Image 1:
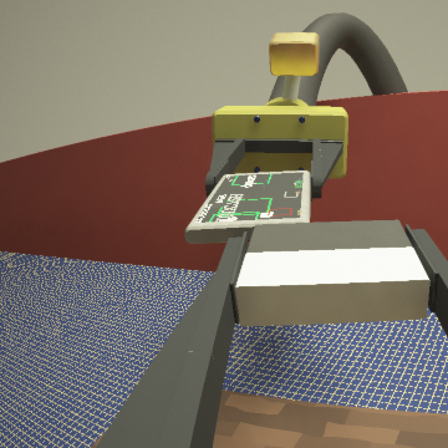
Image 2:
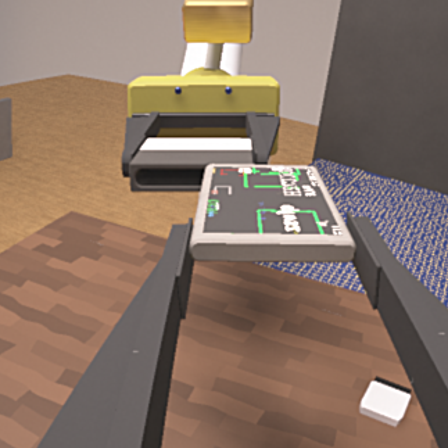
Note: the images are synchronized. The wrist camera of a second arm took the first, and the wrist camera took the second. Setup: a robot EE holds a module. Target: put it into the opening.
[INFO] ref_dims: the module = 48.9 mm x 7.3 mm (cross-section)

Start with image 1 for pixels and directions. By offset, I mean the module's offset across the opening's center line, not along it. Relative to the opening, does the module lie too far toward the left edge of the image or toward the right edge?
It lies too far toward the left edge.
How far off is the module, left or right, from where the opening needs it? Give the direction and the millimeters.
31.1 mm left
